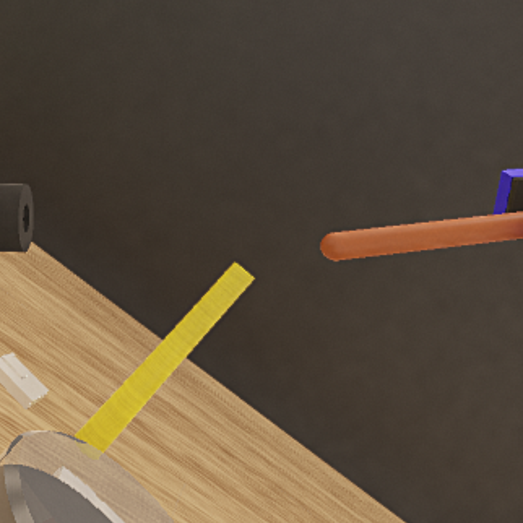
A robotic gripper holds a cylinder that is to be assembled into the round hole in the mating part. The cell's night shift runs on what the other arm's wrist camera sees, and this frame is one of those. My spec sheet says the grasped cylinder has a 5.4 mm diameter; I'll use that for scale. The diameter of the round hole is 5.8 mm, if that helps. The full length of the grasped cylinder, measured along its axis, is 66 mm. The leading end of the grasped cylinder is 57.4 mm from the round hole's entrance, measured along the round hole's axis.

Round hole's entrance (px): (26, 218)
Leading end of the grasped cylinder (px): (322, 247)
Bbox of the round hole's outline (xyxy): [23, 203, 29, 232]
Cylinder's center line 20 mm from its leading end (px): (416, 237)
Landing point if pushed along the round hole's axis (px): (31, 241)
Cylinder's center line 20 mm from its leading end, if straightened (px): (436, 250)
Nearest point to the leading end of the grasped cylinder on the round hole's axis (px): (330, 223)

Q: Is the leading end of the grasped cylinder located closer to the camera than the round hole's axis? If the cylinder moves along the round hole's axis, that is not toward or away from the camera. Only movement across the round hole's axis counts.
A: No

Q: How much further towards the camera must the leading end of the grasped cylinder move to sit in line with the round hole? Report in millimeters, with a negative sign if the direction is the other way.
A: 5.4

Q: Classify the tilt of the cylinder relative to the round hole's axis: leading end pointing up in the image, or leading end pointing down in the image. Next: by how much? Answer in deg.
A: 7 degrees down

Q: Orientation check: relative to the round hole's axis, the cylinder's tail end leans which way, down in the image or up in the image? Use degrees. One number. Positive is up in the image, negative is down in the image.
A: 7

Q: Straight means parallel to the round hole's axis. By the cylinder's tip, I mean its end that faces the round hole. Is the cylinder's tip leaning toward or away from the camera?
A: It's leaning toward the camera.
